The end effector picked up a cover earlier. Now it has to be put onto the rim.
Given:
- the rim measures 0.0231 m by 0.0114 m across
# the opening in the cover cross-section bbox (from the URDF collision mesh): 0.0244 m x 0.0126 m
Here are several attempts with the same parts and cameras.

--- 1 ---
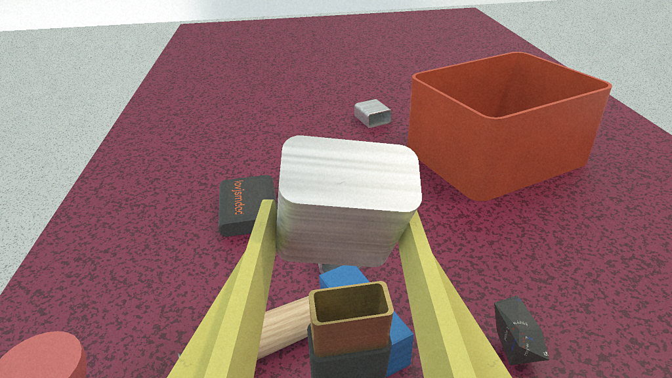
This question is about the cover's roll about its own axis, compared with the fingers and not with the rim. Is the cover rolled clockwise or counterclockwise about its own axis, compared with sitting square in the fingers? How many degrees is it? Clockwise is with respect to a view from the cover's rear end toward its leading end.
Clockwise, 1 degree
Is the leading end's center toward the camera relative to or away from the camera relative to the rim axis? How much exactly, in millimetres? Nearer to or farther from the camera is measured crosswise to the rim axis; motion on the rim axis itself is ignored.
Away, 2 mm
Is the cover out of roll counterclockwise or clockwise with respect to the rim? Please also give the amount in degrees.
Clockwise, 9 degrees
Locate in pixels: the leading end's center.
(332, 235)

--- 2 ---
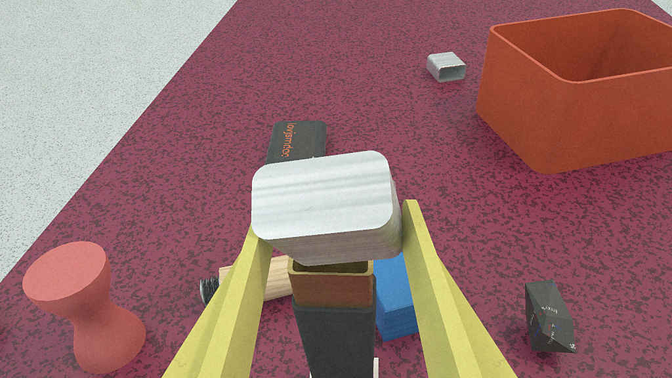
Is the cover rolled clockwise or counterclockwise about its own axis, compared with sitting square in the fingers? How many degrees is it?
Counterclockwise, 3 degrees
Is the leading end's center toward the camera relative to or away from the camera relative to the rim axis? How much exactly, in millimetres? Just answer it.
Toward, 2 mm
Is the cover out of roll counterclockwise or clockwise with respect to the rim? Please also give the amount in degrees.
Counterclockwise, 3 degrees
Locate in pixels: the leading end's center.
(347, 231)

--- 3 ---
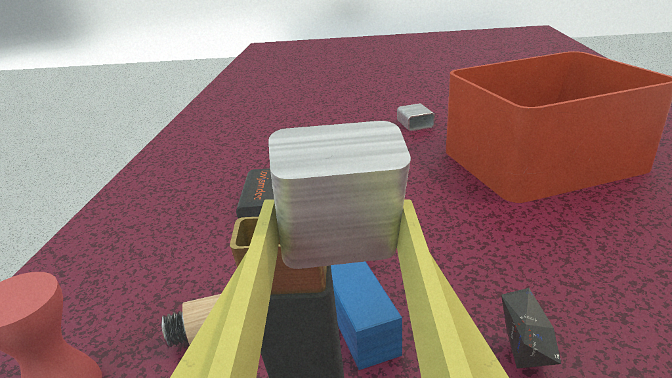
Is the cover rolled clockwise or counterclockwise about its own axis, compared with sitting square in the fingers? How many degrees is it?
Counterclockwise, 8 degrees
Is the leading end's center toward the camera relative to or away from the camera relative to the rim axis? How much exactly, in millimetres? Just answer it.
Toward, 10 mm
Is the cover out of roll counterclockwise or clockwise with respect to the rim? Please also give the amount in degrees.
Counterclockwise, 8 degrees
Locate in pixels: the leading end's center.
(337, 238)

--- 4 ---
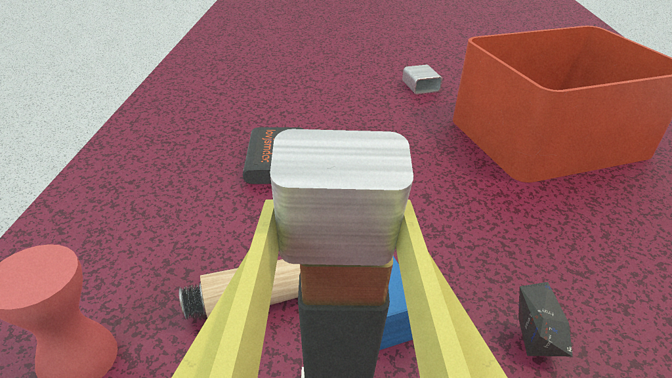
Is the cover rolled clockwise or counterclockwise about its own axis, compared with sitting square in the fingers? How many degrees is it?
0 degrees
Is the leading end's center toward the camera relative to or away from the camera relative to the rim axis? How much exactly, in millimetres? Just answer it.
0 mm
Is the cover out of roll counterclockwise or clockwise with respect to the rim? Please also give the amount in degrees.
0 degrees
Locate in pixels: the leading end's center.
(336, 237)

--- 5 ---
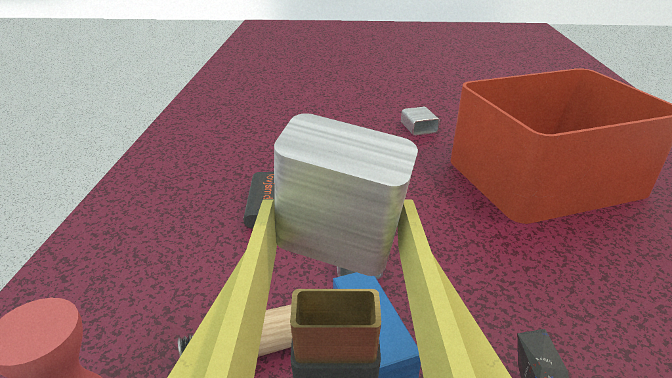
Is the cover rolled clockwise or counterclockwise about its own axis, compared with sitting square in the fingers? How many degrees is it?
Clockwise, 18 degrees
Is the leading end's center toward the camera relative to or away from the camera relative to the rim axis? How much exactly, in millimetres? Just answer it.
Away, 7 mm
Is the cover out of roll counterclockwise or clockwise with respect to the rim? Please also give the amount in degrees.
Clockwise, 18 degrees
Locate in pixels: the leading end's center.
(334, 238)
